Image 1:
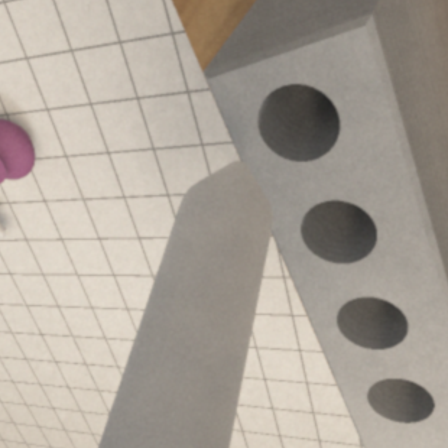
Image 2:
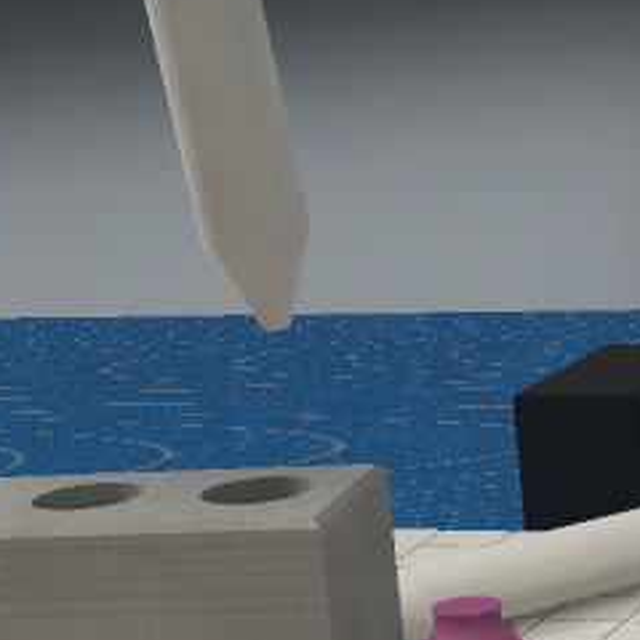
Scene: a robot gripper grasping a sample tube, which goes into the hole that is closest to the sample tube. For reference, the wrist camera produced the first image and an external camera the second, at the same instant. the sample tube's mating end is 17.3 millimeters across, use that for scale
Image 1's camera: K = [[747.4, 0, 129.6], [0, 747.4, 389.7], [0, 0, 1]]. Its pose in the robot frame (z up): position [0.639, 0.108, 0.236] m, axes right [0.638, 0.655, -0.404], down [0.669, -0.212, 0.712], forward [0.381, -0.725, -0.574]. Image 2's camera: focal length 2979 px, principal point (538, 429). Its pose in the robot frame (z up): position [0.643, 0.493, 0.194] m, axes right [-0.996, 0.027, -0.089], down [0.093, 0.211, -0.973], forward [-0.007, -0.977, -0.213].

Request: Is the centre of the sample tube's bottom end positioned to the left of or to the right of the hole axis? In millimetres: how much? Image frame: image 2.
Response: Right, 6.2 mm

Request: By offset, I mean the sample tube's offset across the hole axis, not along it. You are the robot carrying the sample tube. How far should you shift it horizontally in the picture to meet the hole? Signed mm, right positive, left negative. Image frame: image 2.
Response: -6.2 mm

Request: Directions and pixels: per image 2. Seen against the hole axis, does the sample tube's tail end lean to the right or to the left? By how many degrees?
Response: Left, 6°

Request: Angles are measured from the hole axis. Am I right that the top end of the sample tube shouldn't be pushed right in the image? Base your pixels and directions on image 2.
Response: No

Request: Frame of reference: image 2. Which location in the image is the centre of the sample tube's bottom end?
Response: (277, 326)

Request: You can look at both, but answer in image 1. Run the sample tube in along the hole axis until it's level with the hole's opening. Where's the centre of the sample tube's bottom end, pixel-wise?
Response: (276, 105)

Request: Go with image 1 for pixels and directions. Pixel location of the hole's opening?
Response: (298, 124)

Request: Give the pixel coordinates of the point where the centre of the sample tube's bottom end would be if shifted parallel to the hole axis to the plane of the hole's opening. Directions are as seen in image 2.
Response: (294, 484)

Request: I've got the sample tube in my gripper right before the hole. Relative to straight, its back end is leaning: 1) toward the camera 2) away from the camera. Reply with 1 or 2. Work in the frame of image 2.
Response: 1

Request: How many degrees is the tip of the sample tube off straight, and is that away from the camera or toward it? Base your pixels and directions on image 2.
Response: 8°, away from the camera

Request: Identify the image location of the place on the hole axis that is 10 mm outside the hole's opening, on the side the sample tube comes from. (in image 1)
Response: (284, 148)

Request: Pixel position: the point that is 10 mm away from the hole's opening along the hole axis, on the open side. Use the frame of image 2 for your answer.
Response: (249, 429)

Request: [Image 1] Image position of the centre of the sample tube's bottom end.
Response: (237, 170)

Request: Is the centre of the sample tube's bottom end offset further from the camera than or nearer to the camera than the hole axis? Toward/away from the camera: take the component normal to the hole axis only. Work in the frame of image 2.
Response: Further

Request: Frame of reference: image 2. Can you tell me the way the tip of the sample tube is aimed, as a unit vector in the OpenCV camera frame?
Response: [0.18, 0.92, 0.36]

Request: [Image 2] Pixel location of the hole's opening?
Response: (256, 490)

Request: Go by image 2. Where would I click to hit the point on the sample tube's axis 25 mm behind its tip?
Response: (243, 177)

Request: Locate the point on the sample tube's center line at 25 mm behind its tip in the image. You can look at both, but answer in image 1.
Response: (217, 248)

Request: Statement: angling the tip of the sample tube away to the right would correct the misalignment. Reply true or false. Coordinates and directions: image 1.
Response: true

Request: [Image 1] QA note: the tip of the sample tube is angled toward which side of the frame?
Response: Left

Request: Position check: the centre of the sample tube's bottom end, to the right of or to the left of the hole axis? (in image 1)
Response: Left

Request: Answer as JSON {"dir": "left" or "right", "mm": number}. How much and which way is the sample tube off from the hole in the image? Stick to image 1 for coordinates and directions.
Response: {"dir": "left", "mm": 6.1}
